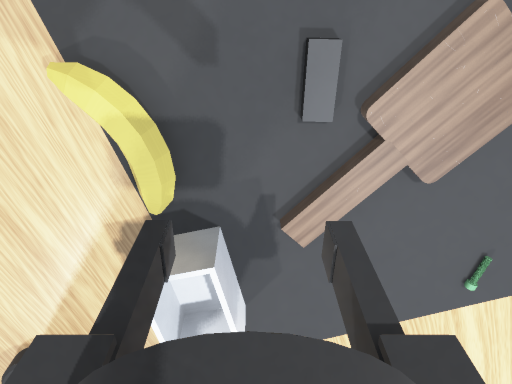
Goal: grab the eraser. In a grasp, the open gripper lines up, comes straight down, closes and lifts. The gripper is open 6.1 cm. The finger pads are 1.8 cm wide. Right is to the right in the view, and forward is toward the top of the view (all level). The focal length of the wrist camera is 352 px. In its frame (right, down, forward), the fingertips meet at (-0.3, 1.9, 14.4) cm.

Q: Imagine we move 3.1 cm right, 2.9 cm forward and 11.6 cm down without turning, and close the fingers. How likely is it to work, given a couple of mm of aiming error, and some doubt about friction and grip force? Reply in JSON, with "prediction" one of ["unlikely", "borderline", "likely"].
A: {"prediction": "likely"}

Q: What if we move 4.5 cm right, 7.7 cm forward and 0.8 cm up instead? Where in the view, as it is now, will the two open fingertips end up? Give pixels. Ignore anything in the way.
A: (296, 29) and (507, 33)

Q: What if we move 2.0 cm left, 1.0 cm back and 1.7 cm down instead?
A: (140, 235) and (272, 236)

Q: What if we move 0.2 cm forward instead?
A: (173, 234) and (323, 235)

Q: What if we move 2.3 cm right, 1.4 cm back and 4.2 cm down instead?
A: (235, 212) and (350, 213)

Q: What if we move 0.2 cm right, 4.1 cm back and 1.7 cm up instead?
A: (181, 341) and (326, 341)

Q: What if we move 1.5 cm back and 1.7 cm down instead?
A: (184, 242) and (313, 243)

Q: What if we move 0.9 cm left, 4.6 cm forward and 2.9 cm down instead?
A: (155, 108) and (300, 110)

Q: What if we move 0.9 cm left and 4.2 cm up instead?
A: (117, 319) and (319, 319)
